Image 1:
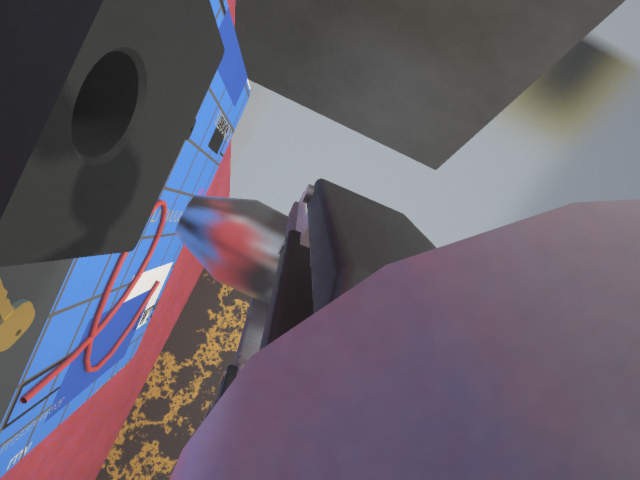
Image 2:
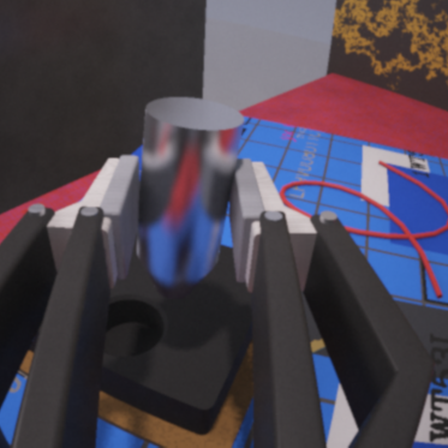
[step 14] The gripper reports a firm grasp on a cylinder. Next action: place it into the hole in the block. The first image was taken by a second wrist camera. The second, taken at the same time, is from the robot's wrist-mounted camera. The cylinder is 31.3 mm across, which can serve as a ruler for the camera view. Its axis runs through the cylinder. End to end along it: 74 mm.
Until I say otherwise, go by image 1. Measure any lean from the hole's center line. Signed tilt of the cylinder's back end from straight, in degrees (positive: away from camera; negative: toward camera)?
+6.7°

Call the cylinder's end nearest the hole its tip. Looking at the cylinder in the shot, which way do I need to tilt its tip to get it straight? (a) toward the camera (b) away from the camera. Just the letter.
b

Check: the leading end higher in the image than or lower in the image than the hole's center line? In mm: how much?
21.7 mm lower

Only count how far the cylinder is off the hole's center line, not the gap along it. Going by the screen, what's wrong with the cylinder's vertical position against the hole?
It's low

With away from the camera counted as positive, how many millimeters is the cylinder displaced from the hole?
6.0 mm
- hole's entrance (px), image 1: (113, 109)
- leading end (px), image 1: (185, 214)
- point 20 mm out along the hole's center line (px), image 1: (173, 137)
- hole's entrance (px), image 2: (127, 324)
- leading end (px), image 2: (173, 286)
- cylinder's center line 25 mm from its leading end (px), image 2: (179, 237)
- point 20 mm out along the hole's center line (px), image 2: (122, 297)
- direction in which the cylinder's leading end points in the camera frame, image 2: [-0.13, 0.90, 0.42]
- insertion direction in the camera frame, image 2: [-0.04, 0.87, 0.50]
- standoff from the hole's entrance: 31.6 mm
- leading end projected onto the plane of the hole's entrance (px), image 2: (174, 330)
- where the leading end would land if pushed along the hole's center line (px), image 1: (95, 174)

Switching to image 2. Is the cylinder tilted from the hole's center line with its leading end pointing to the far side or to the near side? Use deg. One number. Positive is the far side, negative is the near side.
-4.0

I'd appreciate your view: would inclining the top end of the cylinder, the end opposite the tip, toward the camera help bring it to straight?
Yes
